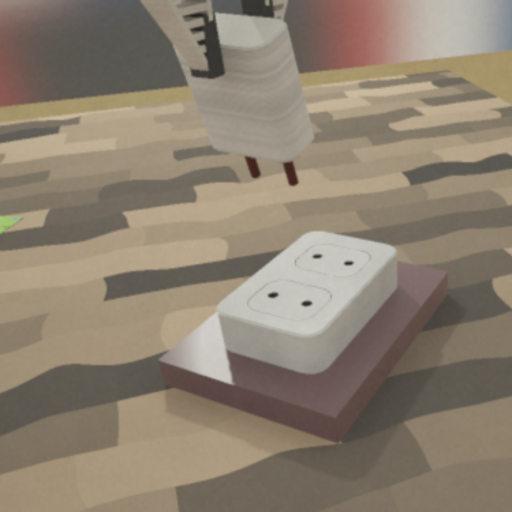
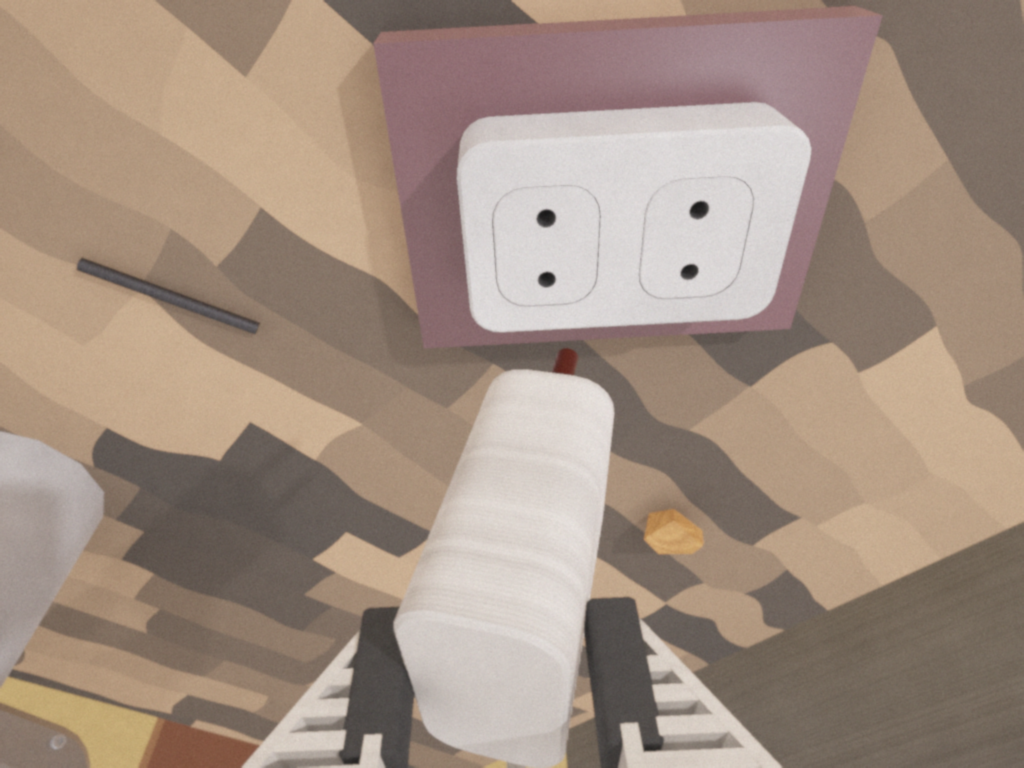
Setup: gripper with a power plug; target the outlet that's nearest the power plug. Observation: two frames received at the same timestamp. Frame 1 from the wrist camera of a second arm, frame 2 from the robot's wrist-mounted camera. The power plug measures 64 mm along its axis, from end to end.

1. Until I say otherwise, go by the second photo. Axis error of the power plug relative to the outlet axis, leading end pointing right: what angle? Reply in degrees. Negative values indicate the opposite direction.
15.4
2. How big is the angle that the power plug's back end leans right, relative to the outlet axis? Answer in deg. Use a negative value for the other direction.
-15.4
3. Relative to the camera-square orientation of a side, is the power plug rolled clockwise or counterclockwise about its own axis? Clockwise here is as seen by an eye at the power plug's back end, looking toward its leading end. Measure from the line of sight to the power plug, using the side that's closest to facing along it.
Counterclockwise
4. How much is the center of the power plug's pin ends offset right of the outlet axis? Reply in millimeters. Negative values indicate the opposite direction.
-0.5
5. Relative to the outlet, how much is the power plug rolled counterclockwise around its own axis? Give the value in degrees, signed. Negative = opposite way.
-0.9
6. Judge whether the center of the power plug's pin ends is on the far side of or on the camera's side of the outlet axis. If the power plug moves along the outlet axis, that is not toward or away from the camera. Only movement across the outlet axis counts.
Far side
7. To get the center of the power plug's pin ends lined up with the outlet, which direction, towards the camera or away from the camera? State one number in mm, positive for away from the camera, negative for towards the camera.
-1.3
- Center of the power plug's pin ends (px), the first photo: [274, 179]
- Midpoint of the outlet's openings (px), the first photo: [289, 299]
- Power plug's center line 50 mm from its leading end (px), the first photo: [239, 66]
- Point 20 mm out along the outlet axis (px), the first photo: [284, 262]
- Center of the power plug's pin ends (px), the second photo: [566, 391]
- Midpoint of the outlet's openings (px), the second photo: [546, 250]
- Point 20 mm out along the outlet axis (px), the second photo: [552, 286]
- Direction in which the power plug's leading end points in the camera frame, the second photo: [0.23, -0.64, 0.73]
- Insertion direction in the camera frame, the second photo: [-0.03, -0.63, 0.77]
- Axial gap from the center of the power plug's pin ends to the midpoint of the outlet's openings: 60.5 mm
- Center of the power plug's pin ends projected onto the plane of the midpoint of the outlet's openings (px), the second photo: [545, 254]
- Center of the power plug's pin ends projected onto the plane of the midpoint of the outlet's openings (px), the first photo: [291, 300]
